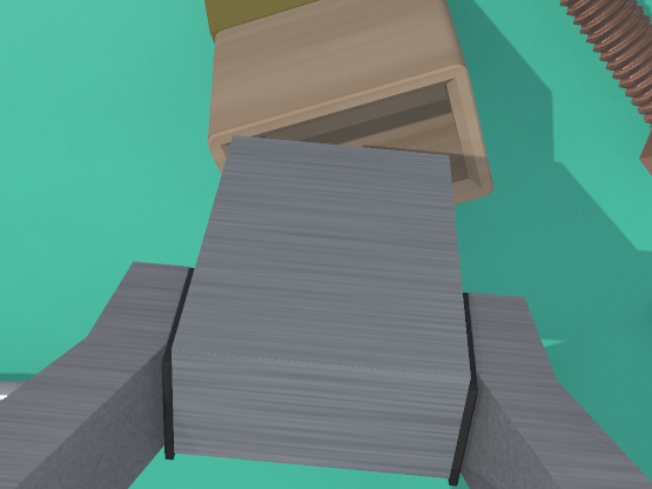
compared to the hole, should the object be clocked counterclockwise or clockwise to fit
counterclockwise

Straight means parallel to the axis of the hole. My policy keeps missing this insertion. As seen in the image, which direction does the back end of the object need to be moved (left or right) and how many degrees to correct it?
Right, 5 degrees

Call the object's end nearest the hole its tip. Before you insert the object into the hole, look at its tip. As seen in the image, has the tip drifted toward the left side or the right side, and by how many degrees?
The right side, 5 degrees

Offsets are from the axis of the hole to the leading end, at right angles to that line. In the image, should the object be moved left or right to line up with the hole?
Right

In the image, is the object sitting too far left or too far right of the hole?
Left

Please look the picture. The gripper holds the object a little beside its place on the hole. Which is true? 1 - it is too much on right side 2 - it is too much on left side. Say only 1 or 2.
2

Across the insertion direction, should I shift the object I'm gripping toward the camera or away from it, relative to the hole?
I should shift it away from the camera.

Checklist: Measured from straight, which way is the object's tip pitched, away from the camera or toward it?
The tip is pitched 7° away from the camera.
